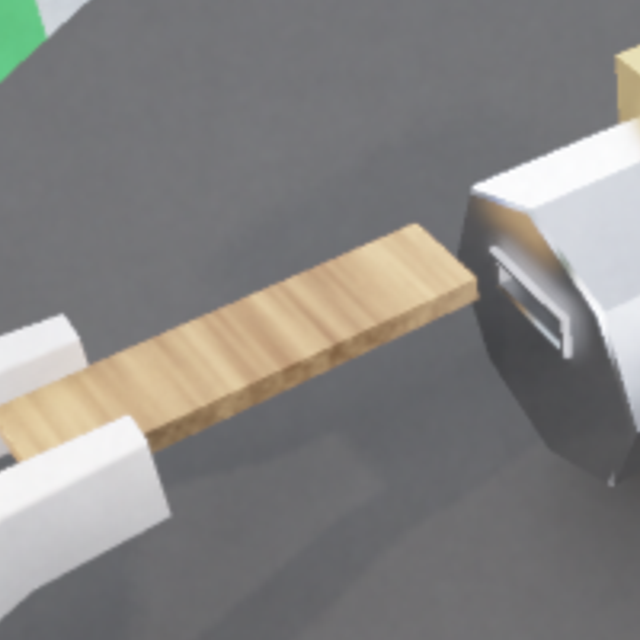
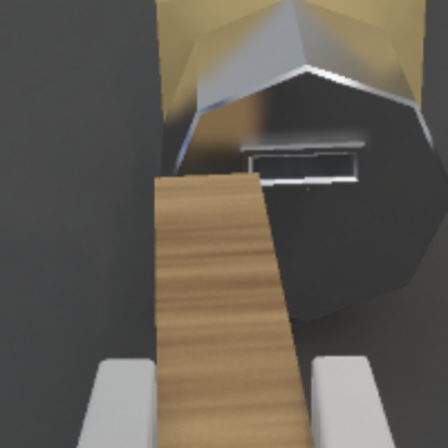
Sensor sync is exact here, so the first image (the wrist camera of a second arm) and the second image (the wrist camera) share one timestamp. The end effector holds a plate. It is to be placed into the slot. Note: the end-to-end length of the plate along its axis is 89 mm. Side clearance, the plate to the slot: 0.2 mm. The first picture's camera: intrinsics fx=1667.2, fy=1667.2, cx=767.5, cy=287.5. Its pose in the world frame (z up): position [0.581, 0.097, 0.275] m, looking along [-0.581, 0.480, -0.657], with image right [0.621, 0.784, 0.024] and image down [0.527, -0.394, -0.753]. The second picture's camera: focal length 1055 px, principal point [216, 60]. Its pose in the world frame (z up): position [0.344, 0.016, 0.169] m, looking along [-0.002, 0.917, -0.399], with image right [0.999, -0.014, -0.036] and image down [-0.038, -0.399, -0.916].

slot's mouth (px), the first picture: [525, 303]
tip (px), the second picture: [206, 186]
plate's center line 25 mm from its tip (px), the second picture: [213, 249]
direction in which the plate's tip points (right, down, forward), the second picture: [-0.06, -0.37, 0.93]
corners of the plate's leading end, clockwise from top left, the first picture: [416, 222], [476, 278], [478, 298], [418, 243]
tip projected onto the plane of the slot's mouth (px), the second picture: [206, 173]
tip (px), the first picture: [447, 260]
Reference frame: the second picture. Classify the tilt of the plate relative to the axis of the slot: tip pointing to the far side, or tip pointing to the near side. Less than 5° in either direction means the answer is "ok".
ok
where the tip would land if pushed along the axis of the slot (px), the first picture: [471, 249]
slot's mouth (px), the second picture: [303, 168]
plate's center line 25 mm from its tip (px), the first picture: [338, 309]
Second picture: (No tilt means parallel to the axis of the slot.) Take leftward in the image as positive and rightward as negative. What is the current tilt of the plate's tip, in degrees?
3°
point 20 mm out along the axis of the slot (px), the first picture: [437, 345]
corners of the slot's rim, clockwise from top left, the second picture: [251, 159], [354, 155], [354, 178], [252, 182]
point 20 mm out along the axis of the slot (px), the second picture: [312, 217]
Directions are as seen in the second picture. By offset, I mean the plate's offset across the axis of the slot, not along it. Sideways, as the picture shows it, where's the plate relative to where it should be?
Too far left
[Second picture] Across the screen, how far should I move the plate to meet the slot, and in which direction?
21.0 mm to the right
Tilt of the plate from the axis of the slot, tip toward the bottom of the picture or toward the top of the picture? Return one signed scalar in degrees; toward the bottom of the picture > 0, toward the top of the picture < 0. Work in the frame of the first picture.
-1
